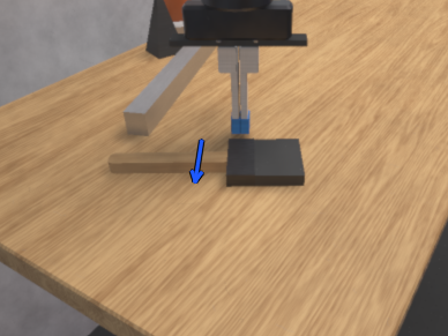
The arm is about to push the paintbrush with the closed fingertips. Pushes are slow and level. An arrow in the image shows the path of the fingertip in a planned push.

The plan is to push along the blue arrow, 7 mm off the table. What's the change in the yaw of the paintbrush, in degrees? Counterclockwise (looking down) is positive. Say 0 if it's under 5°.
34
